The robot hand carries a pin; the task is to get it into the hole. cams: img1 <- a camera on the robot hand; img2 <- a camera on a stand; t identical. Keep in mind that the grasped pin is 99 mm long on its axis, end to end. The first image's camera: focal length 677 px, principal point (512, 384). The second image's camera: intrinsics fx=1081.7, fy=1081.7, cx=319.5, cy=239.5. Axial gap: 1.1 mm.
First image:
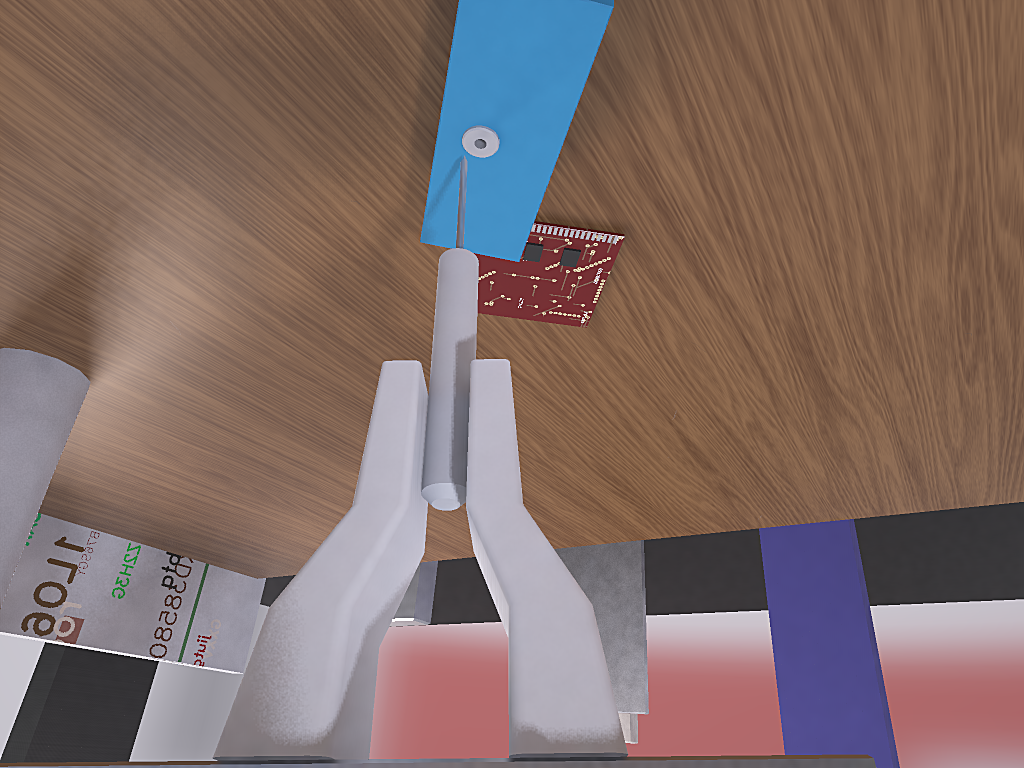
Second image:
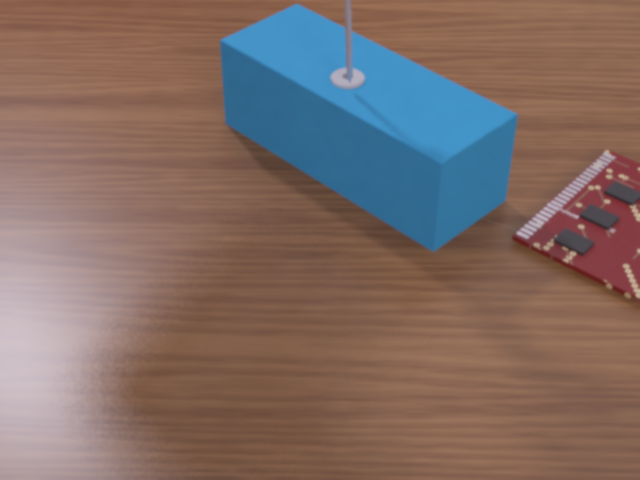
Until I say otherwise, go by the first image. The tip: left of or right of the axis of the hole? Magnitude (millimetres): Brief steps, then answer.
Tip at (464, 156), hole at (480, 143)
Gap along the axis ≈ 1.1 mm
Pushed straight in, it lands at (464, 153)
Its miss has a component of 14.1 px left
Scale that way ≈ 3.87 px/mm
Offset = 14.1 / 3.87 = 3.6 mm
Answer: 3.6 mm left
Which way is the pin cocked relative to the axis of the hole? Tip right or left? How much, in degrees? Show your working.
Tip at (464, 156)
50 mm back along its center line: (456, 299)
If it were straight, that would be at (442, 312)
The difference has a component of 12.9 px right
At about 4.53 px/mm, that's 12.9 / 4.53 = 2.8 mm
Its back end leans asin(2.8 / 50) = 3° that way, so its tip points left
Answer: 3° left
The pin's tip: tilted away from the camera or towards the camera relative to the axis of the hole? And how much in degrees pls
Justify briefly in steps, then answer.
If it were straight, the pin would be seen about 43° from end-on
It's seen about 37° from end-on
Its back end leans 43 - 37 = 6° towards the camera, so its tip points away from the camera
Answer: 6° away
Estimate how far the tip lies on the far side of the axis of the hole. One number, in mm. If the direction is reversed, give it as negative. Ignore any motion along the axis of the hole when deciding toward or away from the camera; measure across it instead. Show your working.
The first image: tip at (464, 156), hole at (480, 143)
The second image: tip at (349, 83), hole at (347, 76)
Let g be the gap along the axis, d the offset away from the first image's camera, and s the offset to the right in the first image
s ≈ -3.6 mm
In the first image it looks 3.6 mm out along the axis: 0.66 g + 0.75 d + 0.01 s = 3.6
In the second image it looks -1.9 mm out along the axis: 0.85 g - 0.34 d + 0.41 s = -1.9
Solving: g = 1.1 mm, d = 3.9 mm
Answer: 3.9
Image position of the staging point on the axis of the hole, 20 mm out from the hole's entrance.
(473, 201)
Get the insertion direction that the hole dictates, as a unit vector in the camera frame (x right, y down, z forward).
[0.07, -0.87, 0.49]
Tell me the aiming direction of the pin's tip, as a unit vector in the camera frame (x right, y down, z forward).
[-0.01, -0.82, 0.57]
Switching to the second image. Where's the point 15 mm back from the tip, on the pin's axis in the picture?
(348, 32)
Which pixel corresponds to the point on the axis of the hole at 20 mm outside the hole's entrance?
(349, 12)
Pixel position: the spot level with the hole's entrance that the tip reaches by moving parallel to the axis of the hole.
(349, 86)
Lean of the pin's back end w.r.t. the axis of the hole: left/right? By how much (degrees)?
3° left
